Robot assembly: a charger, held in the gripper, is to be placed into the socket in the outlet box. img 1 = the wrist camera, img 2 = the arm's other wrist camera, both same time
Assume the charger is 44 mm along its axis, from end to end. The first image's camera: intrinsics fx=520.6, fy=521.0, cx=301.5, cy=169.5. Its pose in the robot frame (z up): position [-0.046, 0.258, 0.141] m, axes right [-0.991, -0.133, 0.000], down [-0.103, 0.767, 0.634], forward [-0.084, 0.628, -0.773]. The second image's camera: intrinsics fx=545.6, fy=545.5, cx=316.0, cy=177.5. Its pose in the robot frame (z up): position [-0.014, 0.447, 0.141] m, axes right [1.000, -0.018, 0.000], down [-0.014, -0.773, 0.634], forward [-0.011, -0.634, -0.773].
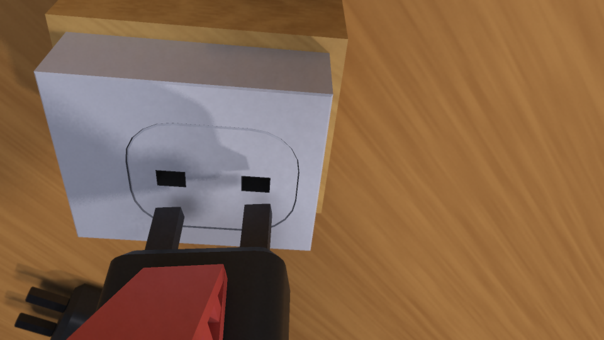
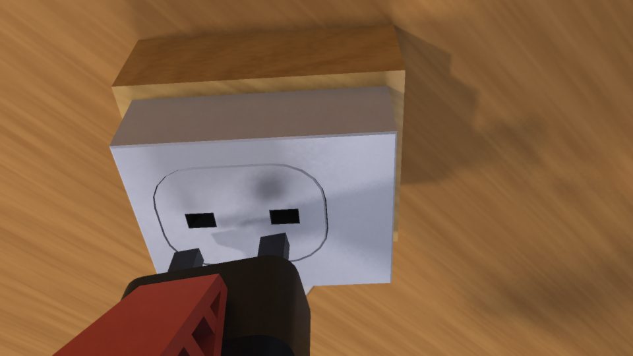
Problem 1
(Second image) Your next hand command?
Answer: Tilt the charger's back end 2.1 degrees to the right and 8.1 degrees further from the camera, pivoting on its leading end. Roll it 9.1 degrees clockwise, as seen from its back end. Move the charger 1.5 mm to the right. Then guide it straight in.
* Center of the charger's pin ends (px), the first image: (214, 209)
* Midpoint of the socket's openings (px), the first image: (213, 181)
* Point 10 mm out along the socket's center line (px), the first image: (208, 208)
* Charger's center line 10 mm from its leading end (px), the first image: (208, 243)
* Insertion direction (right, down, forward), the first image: [0.00, -0.63, 0.77]
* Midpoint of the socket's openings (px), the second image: (242, 218)
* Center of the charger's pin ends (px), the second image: (232, 247)
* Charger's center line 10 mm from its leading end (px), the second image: (226, 274)
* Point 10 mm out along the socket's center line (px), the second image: (238, 246)
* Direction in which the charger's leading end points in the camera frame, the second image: [0.01, -0.51, 0.86]
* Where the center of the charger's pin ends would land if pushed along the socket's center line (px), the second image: (236, 218)
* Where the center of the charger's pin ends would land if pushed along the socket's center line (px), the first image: (219, 182)

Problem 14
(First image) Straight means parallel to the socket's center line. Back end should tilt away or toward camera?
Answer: toward

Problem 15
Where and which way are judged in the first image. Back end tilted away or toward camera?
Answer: away
